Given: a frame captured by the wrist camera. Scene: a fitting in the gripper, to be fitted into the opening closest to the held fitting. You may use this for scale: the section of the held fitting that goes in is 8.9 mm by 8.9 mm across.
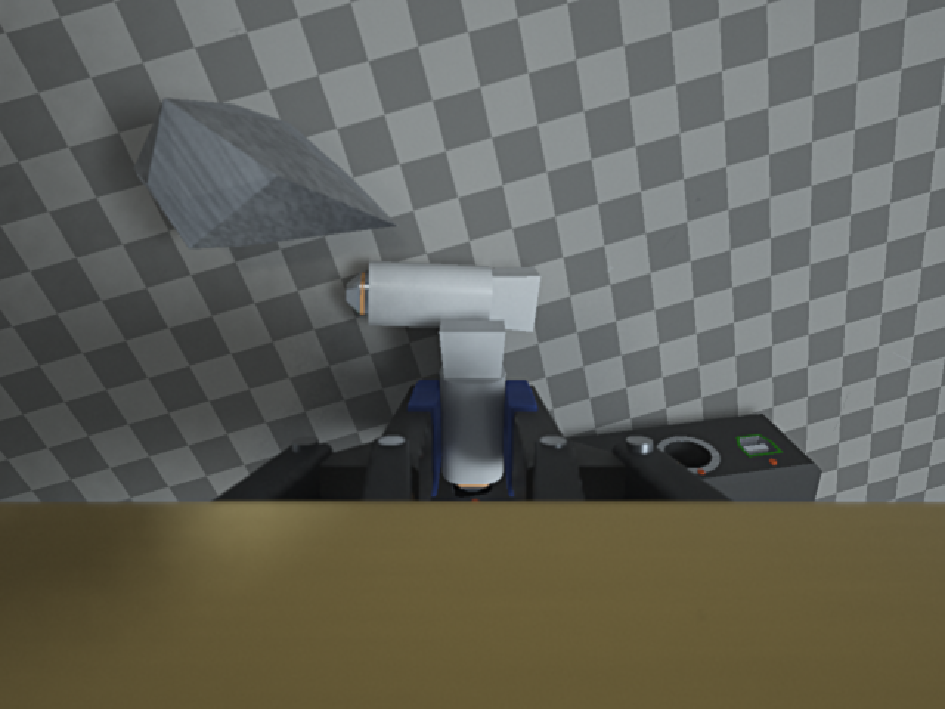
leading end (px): [472, 486]
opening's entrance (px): [471, 483]
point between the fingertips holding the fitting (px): [472, 419]
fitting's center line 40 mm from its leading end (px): [472, 357]
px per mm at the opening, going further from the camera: 2.3
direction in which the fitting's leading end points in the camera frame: [0.00, 0.89, 0.45]
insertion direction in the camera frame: [0.06, 0.89, 0.46]

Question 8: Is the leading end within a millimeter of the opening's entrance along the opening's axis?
yes
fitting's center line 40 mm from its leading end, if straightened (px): [463, 358]
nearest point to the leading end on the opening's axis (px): [471, 482]
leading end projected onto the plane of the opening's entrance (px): [472, 487]

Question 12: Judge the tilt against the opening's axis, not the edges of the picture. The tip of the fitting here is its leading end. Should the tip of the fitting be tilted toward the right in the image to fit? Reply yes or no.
yes

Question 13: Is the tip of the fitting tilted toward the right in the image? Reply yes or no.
no

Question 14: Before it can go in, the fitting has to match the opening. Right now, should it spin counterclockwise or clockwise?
counterclockwise

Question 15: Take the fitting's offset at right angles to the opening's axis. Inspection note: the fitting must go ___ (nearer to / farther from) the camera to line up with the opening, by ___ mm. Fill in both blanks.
Farther from, 1.9 mm
